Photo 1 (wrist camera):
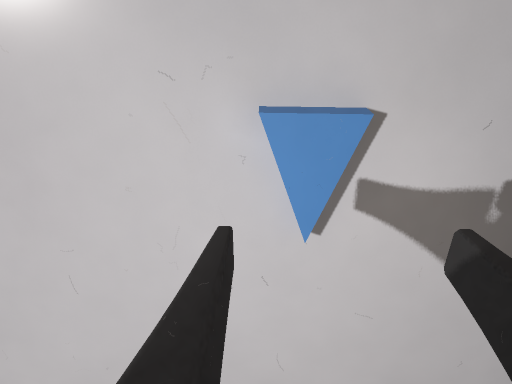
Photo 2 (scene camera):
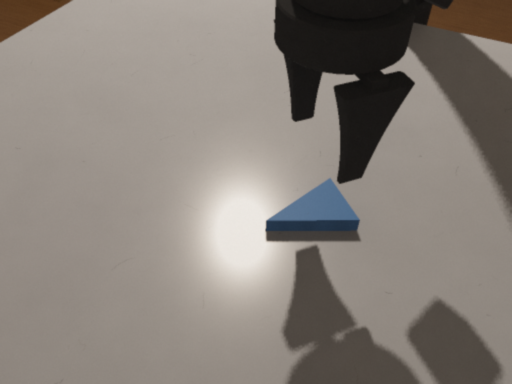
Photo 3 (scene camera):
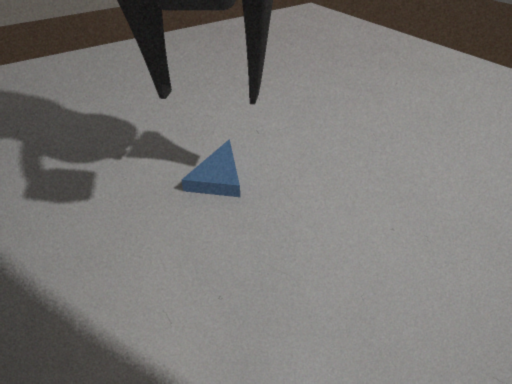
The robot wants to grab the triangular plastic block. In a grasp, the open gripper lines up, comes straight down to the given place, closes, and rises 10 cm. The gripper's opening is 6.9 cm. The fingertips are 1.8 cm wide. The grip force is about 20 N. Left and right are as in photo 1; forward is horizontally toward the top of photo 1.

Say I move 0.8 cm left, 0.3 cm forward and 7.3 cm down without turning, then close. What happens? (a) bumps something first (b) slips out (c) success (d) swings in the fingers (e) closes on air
c
